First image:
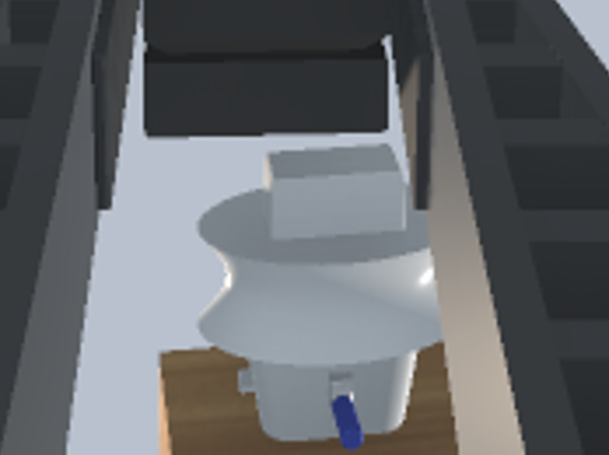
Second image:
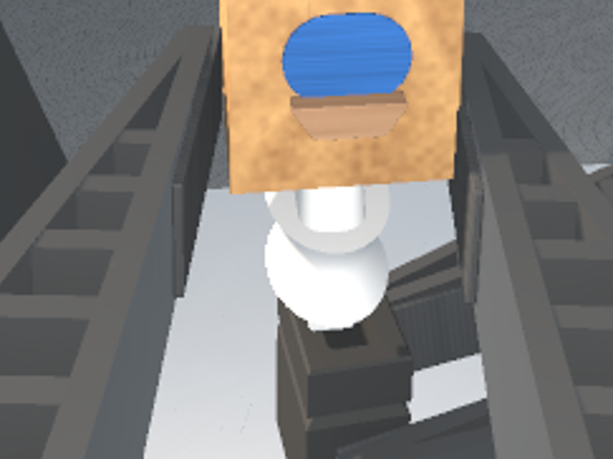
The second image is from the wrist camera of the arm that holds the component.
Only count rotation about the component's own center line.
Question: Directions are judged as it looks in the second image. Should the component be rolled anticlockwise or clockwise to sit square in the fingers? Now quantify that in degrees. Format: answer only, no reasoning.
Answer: clockwise, 8 degrees

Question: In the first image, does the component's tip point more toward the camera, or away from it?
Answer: toward

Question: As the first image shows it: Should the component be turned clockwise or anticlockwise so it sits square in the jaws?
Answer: anticlockwise
